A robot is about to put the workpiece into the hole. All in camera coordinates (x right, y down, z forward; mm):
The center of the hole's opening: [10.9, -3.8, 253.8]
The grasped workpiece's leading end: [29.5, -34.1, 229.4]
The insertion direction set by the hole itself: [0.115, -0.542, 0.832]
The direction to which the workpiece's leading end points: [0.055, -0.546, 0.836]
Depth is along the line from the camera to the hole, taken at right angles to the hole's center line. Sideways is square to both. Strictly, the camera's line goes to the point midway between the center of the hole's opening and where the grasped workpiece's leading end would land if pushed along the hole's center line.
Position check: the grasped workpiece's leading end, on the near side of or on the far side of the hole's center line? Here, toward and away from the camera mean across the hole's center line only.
near side
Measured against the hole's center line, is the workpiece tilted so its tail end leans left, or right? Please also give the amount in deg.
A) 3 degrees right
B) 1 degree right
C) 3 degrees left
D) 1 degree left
A
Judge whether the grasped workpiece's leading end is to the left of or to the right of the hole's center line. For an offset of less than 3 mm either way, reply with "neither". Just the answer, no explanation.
right
